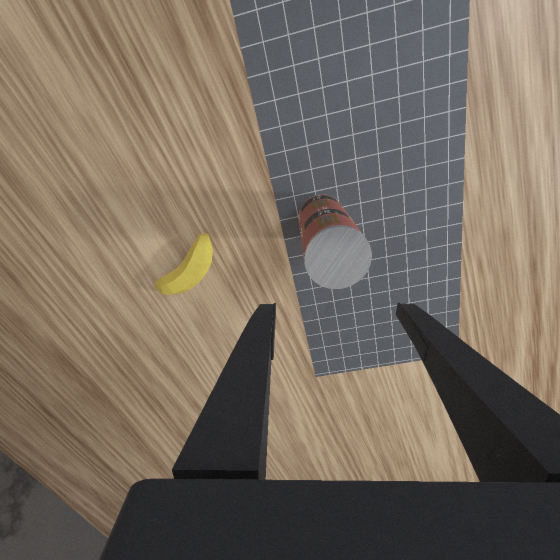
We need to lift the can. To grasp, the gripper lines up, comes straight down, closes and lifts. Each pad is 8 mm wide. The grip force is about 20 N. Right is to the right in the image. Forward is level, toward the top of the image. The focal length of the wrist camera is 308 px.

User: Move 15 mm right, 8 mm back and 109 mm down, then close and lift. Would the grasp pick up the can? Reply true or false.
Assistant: true

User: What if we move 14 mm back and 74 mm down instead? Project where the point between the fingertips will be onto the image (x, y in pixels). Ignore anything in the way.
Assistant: (321, 275)

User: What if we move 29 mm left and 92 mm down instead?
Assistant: (285, 251)

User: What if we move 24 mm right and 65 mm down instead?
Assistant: (355, 264)

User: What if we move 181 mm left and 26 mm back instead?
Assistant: (40, 341)

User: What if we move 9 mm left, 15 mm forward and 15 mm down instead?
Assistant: (318, 274)

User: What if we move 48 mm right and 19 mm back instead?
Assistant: (414, 335)

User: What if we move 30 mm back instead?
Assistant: (332, 350)

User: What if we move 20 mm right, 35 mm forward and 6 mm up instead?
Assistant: (383, 254)
